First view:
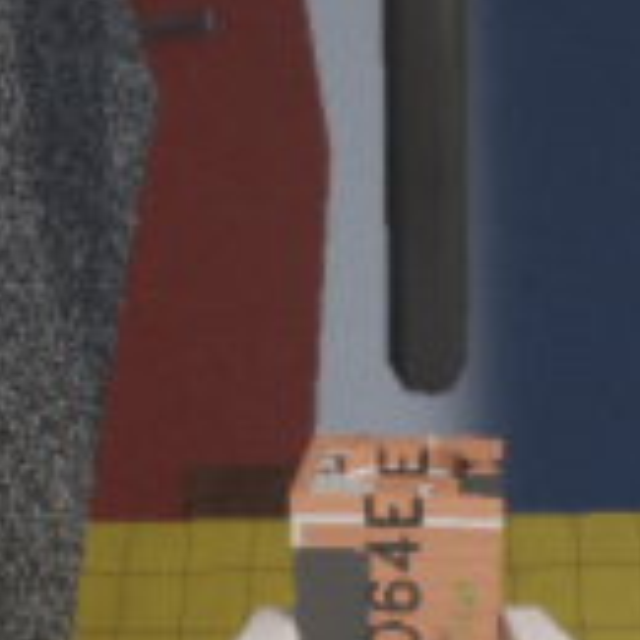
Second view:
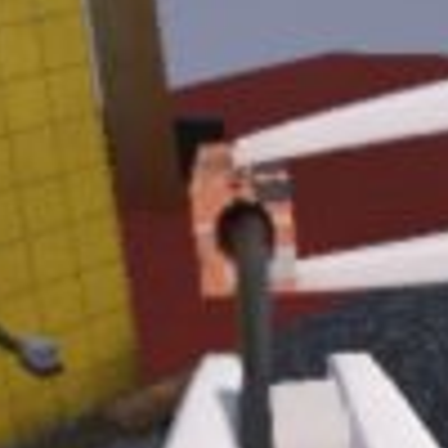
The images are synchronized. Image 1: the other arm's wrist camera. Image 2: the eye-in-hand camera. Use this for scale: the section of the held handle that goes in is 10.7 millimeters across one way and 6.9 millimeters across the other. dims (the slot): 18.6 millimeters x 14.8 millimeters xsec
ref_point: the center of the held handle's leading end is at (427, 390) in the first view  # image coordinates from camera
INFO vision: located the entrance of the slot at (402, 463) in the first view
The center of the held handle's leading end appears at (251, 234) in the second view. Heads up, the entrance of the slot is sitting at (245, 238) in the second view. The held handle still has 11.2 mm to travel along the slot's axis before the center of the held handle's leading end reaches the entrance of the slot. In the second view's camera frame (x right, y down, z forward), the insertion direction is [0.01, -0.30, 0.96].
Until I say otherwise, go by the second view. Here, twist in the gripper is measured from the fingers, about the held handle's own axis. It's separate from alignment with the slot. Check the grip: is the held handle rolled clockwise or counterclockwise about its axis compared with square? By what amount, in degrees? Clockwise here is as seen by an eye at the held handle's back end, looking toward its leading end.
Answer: counterclockwise, 5 degrees

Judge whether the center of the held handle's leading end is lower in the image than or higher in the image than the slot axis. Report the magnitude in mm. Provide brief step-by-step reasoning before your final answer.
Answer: Leading end at (251, 234), slot at (245, 238)
Gap along the axis ≈ 11.2 mm
Pushed straight in, it lands at (250, 223)
Its miss has a component of 14.7 px toward the top of the picture
Scale that way ≈ 4.04 px/mm
Offset = 14.7 / 4.04 = 3.6 mm
Answer: higher, 3.6 mm

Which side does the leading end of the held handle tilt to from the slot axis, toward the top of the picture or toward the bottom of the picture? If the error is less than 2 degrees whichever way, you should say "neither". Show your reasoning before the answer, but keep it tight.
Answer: Leading end at (251, 234)
50 mm back along its center line: (254, 296)
If it were straight, that would be at (254, 294)
The difference has a component of 1.7 px toward the bottom of the picture
At about 5.11 px/mm, that's 1.7 / 5.11 = 0.3 mm
Its back end leans asin(0.3 / 50) = 0° that way
Answer: neither

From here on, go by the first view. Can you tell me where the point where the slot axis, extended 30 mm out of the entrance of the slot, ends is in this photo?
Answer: (401, 248)

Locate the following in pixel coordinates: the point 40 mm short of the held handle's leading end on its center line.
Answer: (426, 87)

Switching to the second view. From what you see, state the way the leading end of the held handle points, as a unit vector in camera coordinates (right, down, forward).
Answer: [0.01, -0.30, 0.95]

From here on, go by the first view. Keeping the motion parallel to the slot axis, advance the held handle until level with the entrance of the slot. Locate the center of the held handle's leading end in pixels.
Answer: (427, 468)
